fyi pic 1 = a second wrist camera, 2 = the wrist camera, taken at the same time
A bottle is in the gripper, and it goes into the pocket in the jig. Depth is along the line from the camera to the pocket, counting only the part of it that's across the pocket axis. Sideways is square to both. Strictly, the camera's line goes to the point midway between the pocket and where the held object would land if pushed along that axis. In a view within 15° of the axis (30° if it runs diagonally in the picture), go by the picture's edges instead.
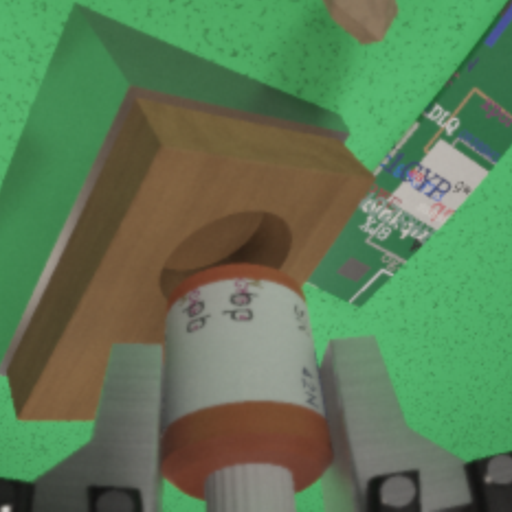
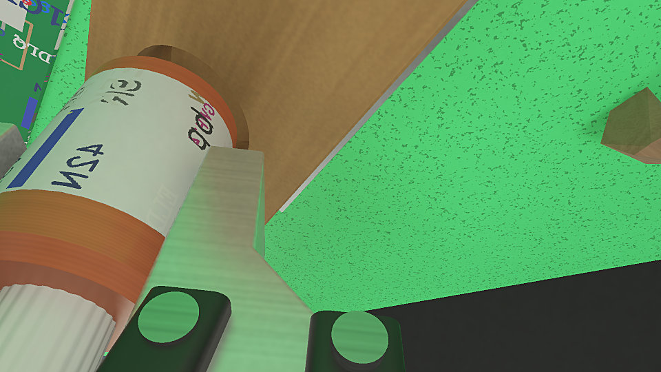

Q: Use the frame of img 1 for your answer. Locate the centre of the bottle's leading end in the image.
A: [235, 301]

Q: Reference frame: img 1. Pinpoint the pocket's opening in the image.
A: [228, 263]

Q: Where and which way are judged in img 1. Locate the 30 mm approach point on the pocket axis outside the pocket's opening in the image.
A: [301, 385]

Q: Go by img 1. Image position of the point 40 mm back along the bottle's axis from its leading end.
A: [249, 495]

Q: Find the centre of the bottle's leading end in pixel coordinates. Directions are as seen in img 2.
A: [167, 116]

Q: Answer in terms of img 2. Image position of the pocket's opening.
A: [188, 114]

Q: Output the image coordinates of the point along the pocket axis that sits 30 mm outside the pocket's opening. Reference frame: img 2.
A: [56, 215]

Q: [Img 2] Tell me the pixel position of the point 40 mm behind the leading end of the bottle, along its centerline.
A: [45, 335]

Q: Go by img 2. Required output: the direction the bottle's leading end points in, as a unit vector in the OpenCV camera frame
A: [0.07, -0.72, 0.69]

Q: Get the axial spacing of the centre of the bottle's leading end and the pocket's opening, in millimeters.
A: 6.5 mm

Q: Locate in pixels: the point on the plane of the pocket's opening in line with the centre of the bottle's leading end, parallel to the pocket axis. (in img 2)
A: [190, 99]

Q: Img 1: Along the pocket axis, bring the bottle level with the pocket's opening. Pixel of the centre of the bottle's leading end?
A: [222, 277]

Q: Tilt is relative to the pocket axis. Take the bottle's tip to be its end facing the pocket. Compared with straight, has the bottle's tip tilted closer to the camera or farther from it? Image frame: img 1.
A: Farther from the camera.

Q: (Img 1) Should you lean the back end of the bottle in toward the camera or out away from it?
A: away

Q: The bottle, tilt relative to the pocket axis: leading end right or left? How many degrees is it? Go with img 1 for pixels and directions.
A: Right, 18.6 deg

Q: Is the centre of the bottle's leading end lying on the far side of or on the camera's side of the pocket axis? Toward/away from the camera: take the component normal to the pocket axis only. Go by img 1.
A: Far side

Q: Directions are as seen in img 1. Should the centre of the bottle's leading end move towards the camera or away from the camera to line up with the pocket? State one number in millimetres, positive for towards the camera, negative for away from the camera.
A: 3.2
